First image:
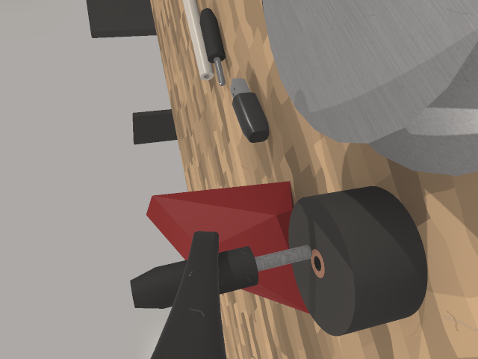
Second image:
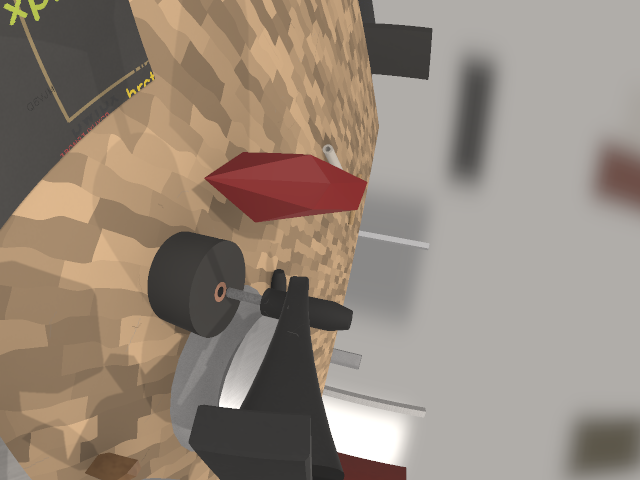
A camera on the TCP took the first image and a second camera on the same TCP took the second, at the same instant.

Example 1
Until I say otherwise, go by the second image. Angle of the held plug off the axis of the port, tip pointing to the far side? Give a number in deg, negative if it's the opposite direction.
2
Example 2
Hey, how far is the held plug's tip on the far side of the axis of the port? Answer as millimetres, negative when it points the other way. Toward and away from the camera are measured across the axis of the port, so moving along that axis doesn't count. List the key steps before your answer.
The second image: tip at [227, 292], port at [220, 291]
The first image: tip at [310, 251], port at [317, 263]
Let g be the gap along the axis, d the offset away from the second image's camera, and s the offset downward in the second image
s ≈ -0.8 mm
In the second image it looks 2.9 mm out along the axis: 0.86 g + 0.51 d = 2.9
In the first image it looks -3.8 mm across the axis (down is positive): -1.0 d + 0.05 s = -3.8
Solving: g = 1.1 mm, d = 3.8 mm
So: 3.8
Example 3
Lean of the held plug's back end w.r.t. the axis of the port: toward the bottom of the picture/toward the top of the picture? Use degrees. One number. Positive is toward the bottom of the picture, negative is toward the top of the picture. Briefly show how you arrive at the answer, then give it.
Tip at [227, 292]
50 mm back along its center line: [348, 319]
If it were straight, that would be at [347, 324]
The difference has a component of 4.3 px toward the top of the picture
At about 2.78 px/mm, that's 4.3 / 2.78 = 1.5 mm
Its back end leans asin(1.5 / 50) = 2° that way, so its tip points toward the bottom of the picture
So: -2
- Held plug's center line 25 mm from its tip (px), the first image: [227, 271]
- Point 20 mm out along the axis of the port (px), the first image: [252, 277]
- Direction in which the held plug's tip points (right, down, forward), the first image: [0.95, -0.18, 0.25]
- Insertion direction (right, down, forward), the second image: [-0.95, -0.18, 0.25]
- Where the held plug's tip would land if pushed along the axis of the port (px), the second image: [225, 291]
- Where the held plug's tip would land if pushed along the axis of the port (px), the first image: [313, 250]
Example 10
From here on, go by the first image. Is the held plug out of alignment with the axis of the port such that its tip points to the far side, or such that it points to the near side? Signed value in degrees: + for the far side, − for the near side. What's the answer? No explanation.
-2
